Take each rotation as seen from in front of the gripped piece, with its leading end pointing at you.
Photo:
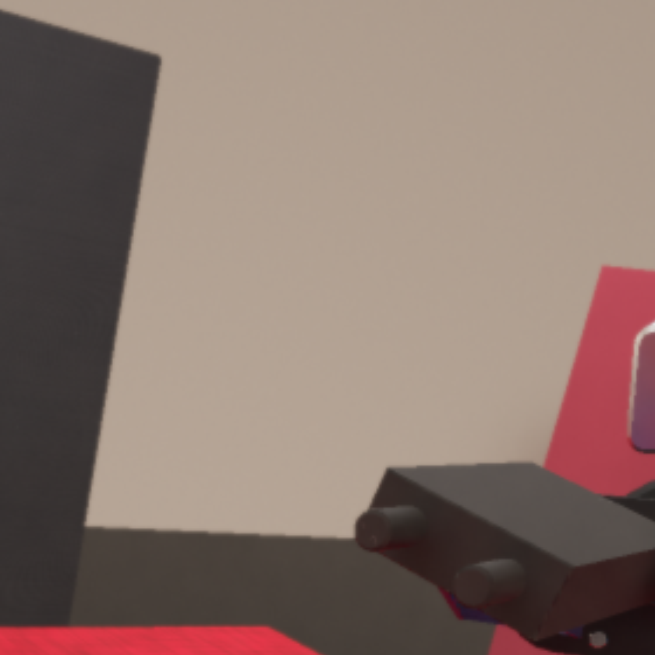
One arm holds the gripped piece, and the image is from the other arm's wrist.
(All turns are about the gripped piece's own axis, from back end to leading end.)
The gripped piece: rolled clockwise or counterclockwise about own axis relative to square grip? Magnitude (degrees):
20.3° clockwise
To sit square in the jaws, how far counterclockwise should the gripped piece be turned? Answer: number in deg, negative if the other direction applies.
20.3
